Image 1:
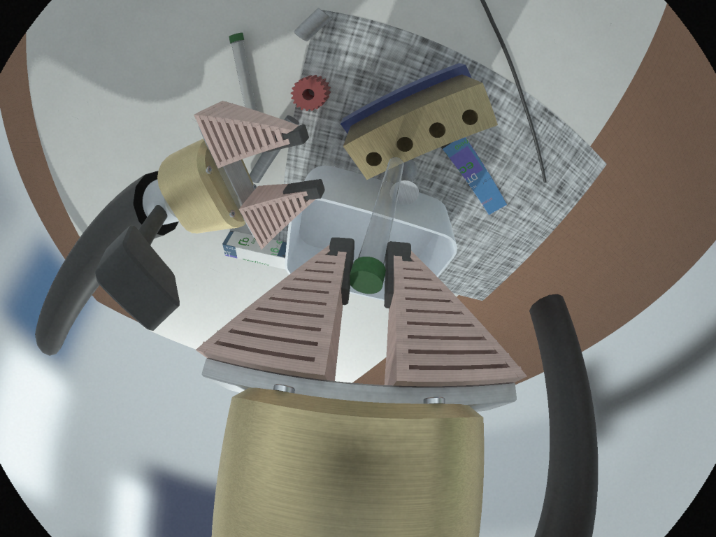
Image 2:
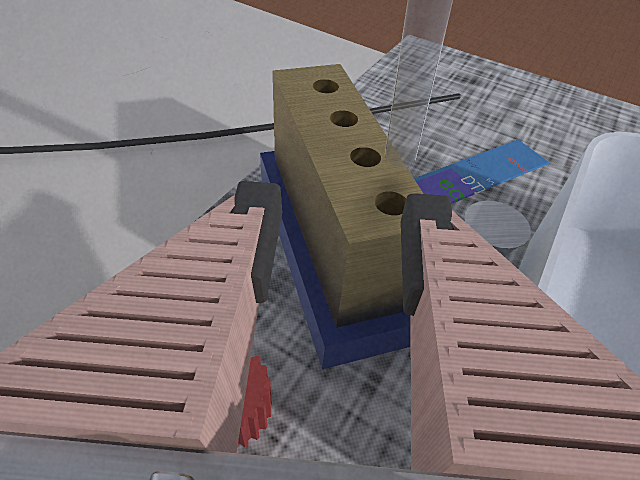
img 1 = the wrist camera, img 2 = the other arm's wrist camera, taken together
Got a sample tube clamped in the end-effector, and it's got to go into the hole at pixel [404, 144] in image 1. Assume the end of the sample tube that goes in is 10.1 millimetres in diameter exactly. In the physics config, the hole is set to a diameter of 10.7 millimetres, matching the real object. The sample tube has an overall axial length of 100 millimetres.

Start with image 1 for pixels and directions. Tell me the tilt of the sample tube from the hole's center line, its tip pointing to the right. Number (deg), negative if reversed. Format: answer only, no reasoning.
7
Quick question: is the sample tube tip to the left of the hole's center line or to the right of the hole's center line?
left
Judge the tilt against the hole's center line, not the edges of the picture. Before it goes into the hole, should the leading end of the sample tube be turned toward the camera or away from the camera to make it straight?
toward
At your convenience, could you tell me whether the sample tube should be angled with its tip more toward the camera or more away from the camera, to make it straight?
Toward
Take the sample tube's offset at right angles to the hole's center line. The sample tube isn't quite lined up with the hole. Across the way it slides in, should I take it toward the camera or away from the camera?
toward
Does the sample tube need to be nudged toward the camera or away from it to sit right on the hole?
Toward it
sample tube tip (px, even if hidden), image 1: (396, 163)
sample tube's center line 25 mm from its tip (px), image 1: (391, 180)
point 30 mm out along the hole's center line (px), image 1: (408, 163)
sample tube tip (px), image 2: (400, 156)
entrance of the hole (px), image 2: (365, 156)
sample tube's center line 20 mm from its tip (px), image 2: (409, 106)
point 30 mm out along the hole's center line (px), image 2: (378, 75)
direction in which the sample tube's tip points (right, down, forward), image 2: [0.01, 0.56, 0.83]
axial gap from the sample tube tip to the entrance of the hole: 7 mm
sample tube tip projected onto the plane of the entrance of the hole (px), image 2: (396, 173)
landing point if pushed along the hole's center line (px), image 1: (395, 159)
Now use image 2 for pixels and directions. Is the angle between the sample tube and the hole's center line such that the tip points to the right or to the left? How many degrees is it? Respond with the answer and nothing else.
2° right
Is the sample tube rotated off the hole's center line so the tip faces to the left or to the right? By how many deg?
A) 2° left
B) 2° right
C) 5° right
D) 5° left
B
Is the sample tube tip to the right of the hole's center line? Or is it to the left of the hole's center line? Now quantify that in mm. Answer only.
11 mm right
